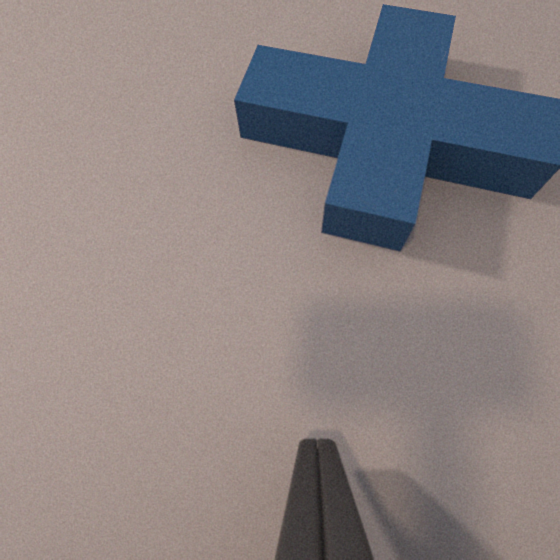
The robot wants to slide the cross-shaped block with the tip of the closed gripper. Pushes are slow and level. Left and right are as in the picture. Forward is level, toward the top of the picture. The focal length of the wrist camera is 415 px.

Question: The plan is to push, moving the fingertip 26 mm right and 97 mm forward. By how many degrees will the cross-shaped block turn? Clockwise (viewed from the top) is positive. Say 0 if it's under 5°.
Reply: 0

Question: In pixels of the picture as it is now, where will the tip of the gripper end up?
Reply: [389, 116]

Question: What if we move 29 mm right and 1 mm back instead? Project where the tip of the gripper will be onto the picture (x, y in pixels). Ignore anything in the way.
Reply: [446, 449]

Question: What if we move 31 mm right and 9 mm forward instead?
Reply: [446, 404]
